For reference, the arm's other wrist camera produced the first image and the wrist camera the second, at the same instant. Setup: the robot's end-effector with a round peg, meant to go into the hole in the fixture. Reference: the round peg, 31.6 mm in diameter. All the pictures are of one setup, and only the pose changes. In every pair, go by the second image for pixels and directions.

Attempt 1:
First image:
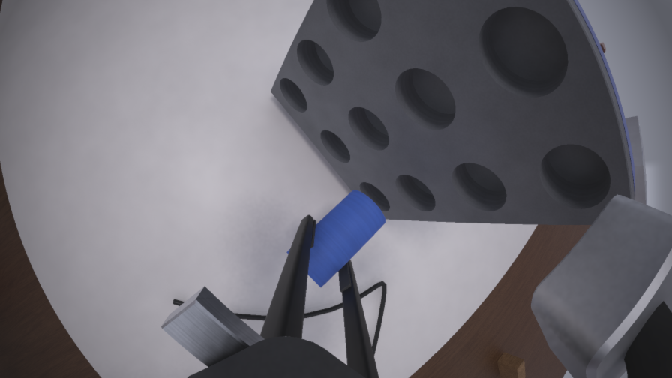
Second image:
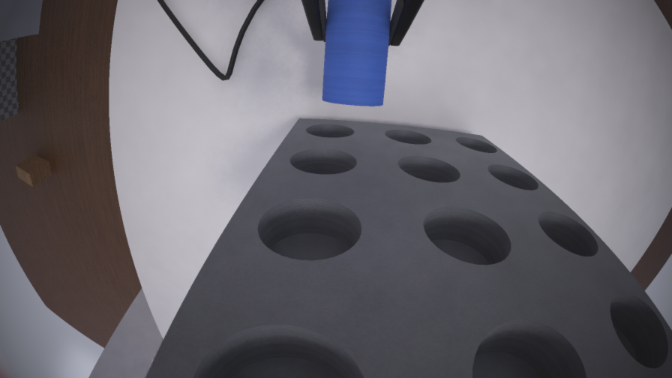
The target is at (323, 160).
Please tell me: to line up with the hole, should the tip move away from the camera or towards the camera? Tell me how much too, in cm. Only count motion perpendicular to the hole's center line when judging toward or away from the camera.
towards, 1.45 cm
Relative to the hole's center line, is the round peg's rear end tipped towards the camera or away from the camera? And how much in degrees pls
away, 3°
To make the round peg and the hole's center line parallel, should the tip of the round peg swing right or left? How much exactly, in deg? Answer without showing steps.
right, 1°
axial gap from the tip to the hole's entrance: 2.79 cm

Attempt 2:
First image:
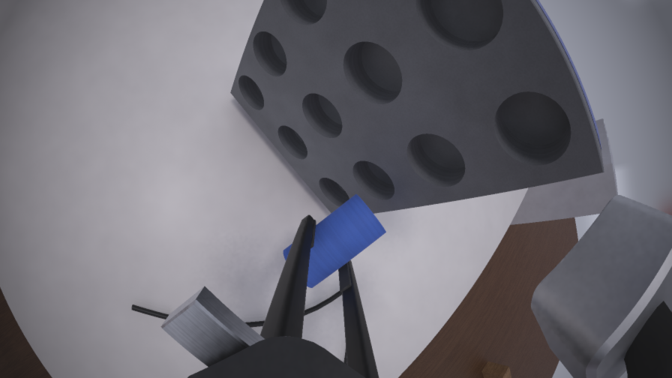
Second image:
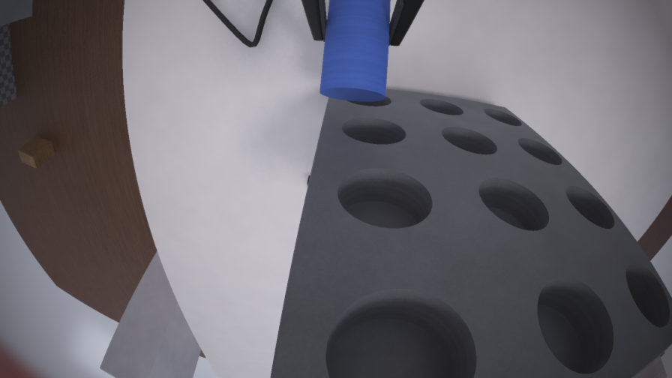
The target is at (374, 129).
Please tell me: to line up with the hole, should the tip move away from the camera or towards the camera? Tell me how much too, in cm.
away, 0.36 cm
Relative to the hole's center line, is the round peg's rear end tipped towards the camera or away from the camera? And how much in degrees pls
away, 28°
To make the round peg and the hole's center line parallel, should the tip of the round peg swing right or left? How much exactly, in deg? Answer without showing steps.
0°
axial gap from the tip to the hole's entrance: 1.86 cm

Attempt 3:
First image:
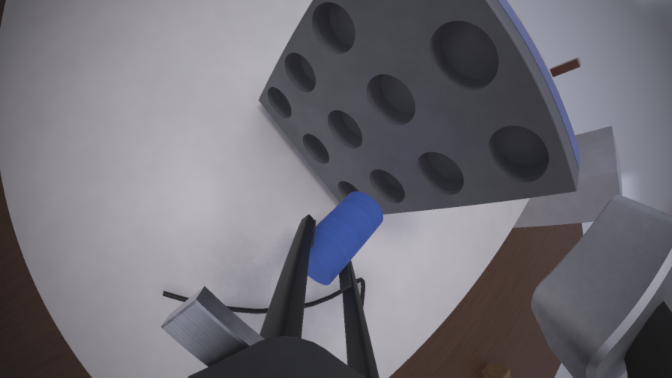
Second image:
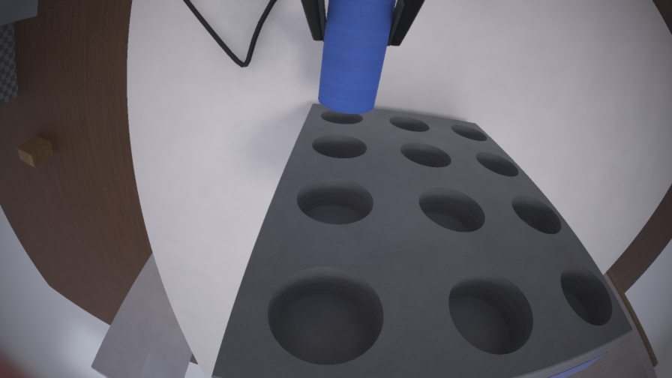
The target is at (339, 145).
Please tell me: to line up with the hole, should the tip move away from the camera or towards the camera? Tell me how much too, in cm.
away, 0.21 cm
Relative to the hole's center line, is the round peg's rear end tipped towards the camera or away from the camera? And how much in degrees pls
towards, 9°
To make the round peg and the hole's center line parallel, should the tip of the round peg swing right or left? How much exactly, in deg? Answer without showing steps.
right, 4°
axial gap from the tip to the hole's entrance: 2.92 cm

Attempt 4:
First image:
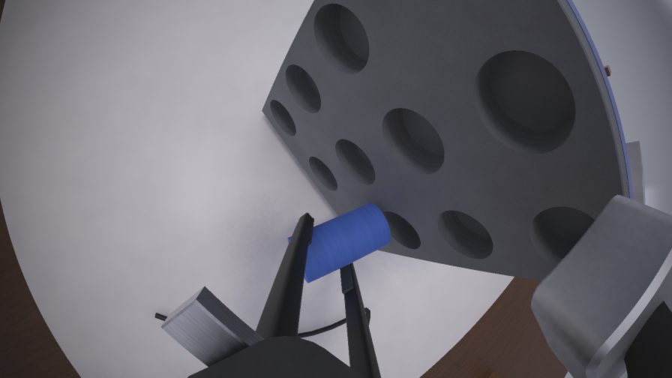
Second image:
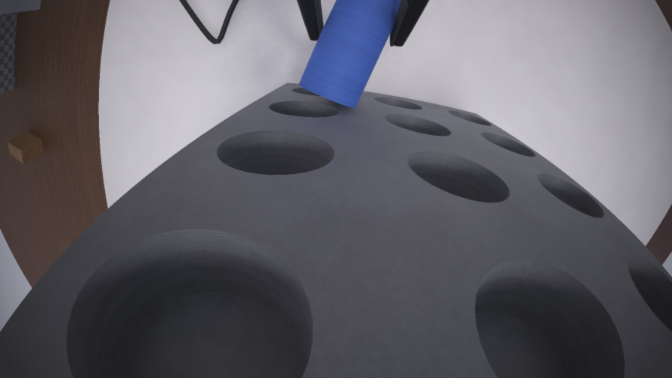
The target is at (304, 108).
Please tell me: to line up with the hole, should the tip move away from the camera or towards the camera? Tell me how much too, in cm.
towards, 1.26 cm
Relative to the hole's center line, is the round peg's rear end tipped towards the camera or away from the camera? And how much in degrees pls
away, 4°
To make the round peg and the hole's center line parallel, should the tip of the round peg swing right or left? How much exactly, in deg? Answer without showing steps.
right, 17°
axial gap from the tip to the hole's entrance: 0.48 cm
